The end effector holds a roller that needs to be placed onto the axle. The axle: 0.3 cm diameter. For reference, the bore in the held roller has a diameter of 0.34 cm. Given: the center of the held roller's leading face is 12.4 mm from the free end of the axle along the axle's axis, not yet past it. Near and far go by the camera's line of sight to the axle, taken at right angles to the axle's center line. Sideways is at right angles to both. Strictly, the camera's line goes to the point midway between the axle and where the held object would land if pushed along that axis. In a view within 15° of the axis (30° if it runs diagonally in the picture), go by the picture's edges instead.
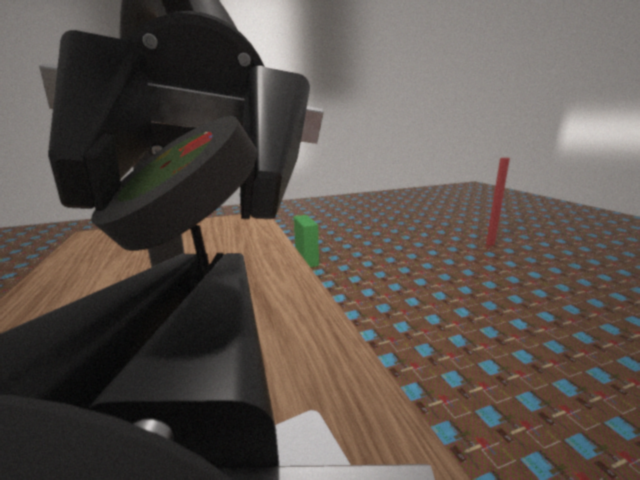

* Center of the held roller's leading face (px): (190, 193)
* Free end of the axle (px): (195, 227)
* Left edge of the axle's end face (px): (189, 228)
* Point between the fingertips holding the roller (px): (176, 191)
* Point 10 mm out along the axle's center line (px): (188, 196)
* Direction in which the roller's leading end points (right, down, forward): [0.44, 0.68, 0.58]
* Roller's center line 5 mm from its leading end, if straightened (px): (186, 175)
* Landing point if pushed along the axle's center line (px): (199, 233)
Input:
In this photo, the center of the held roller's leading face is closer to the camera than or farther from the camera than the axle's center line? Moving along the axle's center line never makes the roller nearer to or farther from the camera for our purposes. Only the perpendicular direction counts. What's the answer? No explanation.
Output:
Closer
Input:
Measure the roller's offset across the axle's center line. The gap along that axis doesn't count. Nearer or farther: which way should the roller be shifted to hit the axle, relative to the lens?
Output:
Farther
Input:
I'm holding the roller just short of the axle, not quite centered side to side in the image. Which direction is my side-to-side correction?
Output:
Leftward.
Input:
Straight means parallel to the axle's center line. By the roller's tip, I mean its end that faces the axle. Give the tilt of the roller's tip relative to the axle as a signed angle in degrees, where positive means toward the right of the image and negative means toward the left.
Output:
+27°
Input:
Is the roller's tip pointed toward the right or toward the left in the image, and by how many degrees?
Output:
Toward the right, 27°
